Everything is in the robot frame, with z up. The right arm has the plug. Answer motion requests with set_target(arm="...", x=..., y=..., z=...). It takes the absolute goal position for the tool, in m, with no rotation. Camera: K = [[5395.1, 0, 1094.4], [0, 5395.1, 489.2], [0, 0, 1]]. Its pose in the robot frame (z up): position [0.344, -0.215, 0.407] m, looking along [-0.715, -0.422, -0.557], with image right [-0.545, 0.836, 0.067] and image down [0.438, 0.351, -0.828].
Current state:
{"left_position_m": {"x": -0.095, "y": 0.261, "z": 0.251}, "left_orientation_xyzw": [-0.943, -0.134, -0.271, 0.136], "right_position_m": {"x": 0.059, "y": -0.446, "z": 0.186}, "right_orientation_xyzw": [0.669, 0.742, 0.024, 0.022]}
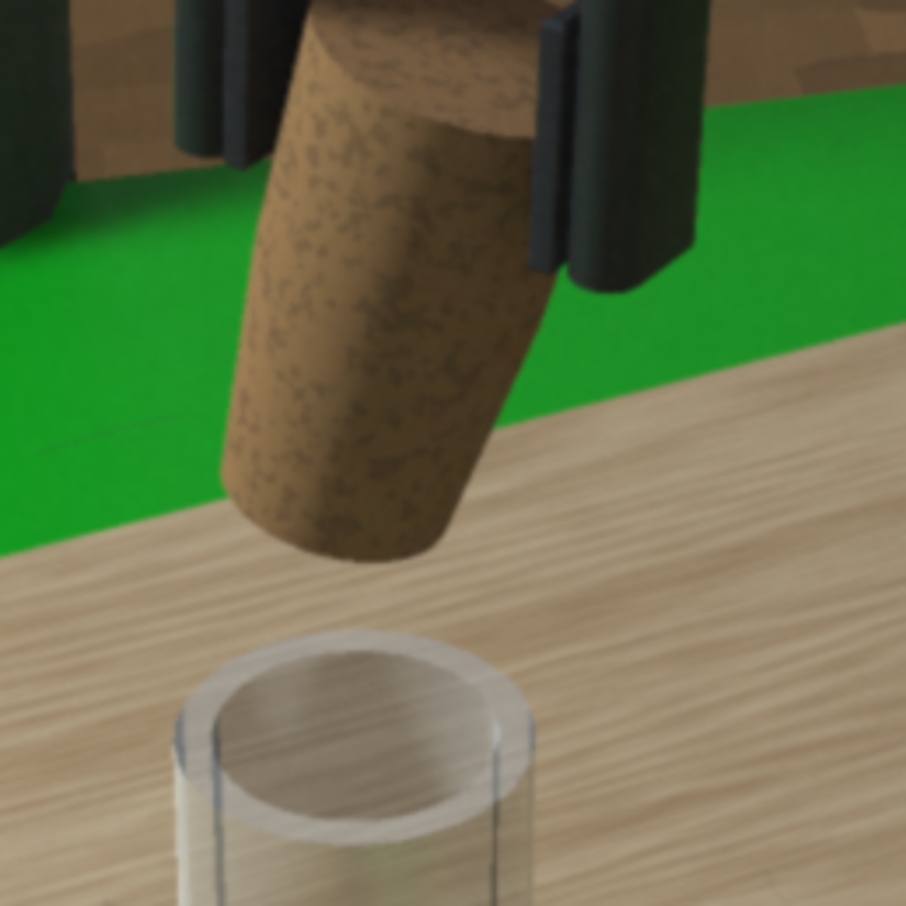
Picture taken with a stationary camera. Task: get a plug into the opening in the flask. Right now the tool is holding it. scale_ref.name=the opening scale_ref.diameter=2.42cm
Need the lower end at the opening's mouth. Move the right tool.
set_target(arm="right", x=0.057, y=-0.446, z=0.160)
